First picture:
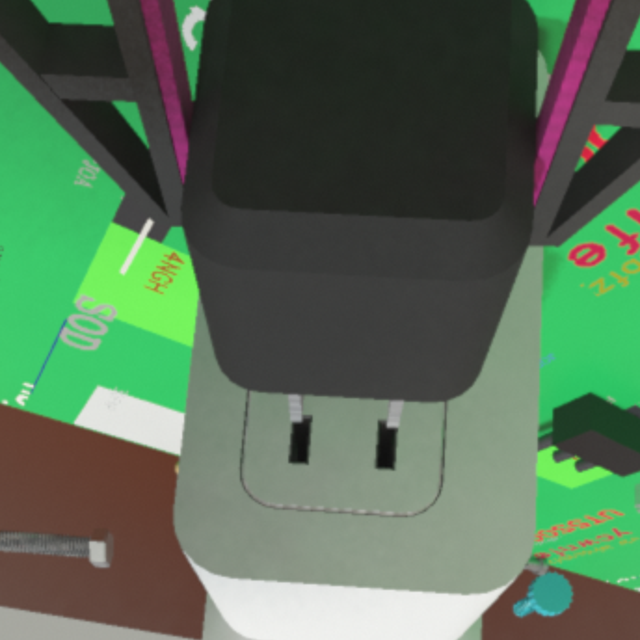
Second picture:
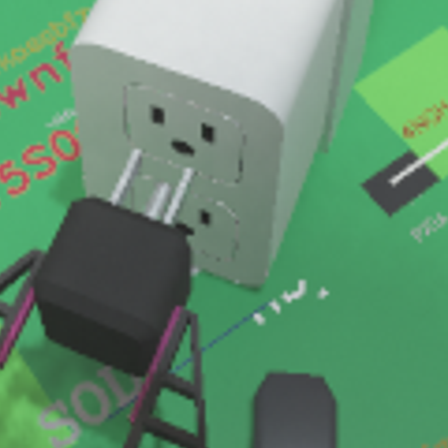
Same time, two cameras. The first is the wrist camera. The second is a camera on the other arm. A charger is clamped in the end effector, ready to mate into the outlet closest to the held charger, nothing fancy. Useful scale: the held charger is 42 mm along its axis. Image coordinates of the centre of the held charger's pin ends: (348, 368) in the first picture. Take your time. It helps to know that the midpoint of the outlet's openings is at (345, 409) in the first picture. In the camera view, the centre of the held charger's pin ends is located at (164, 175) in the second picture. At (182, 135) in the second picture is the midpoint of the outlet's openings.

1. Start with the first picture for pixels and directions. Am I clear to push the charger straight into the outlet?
Yes. It's lined up and straight, so push it straight in.
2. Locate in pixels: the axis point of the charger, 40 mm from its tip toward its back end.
(363, 102)
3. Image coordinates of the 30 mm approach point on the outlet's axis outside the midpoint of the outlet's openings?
(354, 276)
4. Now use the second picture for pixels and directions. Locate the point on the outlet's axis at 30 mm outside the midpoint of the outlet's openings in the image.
(132, 246)
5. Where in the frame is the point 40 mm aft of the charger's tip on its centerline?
(93, 333)
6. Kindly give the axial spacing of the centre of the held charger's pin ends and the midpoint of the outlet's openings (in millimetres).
11.0 mm
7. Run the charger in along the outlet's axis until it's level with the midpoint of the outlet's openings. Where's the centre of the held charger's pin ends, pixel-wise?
(182, 136)
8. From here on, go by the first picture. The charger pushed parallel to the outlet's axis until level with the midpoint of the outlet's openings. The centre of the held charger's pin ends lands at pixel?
(345, 408)
